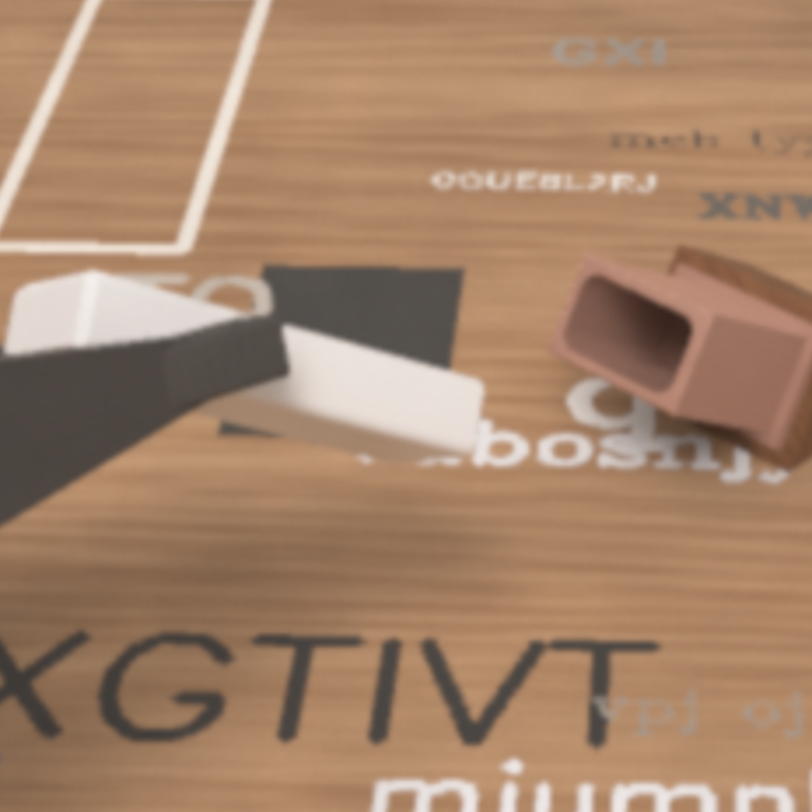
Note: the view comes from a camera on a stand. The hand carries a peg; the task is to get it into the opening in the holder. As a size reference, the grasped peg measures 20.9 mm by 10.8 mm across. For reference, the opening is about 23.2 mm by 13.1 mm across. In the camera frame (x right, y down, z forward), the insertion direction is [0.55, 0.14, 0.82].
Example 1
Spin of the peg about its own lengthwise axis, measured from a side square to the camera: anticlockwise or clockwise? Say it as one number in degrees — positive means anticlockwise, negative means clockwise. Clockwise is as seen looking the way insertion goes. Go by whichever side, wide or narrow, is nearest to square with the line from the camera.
12
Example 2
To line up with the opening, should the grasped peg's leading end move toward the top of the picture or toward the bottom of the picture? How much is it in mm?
up, 18 mm
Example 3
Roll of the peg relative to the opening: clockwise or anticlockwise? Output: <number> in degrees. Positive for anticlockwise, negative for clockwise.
23
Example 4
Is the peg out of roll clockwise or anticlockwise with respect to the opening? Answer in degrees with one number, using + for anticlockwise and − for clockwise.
23
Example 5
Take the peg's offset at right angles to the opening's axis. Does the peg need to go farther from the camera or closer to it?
Farther from the camera, by 10 mm.
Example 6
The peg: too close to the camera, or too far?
Too close
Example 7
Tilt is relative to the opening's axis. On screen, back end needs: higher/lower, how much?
Lower, 4°
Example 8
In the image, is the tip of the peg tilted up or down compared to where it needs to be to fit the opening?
down
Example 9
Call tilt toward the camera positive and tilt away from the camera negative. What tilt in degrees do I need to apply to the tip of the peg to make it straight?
-18°
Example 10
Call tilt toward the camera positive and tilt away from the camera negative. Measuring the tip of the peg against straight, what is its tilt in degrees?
+18°
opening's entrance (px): [627, 332]
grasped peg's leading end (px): [441, 424]
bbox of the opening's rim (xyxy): [558, 268, 698, 399]
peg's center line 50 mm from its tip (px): [123, 338]
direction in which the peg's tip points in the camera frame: [0.76, 0.25, 0.60]
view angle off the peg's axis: 56°
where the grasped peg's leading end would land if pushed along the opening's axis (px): [657, 458]
